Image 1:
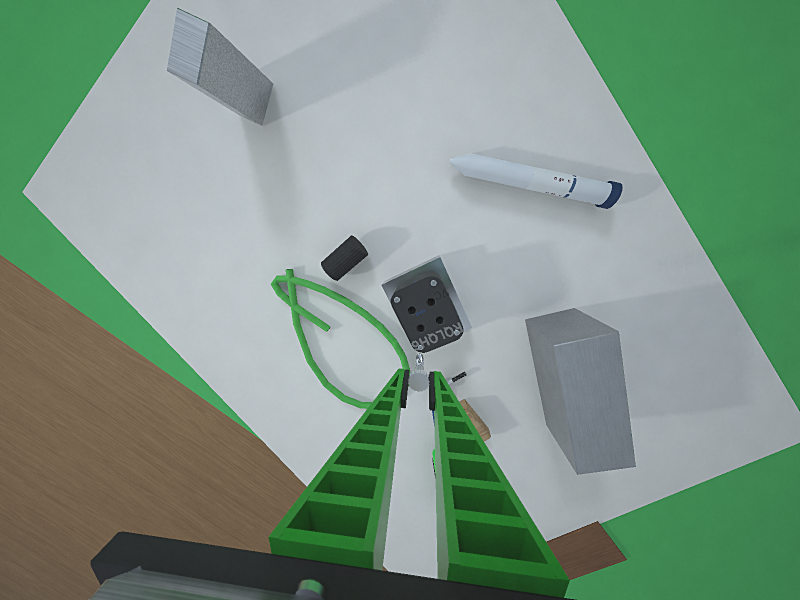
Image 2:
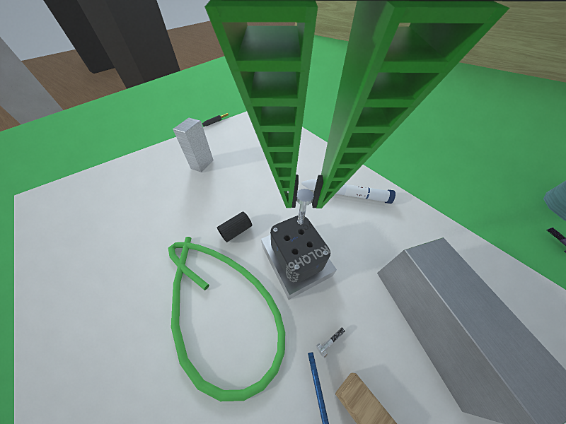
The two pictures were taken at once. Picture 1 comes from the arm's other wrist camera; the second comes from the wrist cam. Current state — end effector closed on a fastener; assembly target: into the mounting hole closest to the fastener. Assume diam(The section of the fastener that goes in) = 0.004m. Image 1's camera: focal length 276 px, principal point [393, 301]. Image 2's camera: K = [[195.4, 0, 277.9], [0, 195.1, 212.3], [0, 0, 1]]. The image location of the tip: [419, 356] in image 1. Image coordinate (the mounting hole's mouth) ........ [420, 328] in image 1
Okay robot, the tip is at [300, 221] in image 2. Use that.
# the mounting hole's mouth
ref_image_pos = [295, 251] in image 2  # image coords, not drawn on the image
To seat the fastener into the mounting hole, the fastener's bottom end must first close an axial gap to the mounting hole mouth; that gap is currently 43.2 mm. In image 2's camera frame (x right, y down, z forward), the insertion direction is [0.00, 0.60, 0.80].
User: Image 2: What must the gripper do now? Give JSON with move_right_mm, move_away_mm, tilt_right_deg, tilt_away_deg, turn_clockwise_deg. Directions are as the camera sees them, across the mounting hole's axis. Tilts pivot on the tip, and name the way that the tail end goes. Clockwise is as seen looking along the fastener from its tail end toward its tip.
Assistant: {"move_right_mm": -0.1, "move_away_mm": 0.0, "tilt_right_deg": 0, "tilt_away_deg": 0, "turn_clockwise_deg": 0}
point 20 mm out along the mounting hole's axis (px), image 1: [420, 339]
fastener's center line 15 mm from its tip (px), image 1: [419, 370]
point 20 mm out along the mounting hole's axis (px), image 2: [297, 239]
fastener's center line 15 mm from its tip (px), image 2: [302, 207]
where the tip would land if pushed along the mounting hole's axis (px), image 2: [295, 251]
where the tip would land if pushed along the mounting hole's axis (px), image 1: [420, 328]
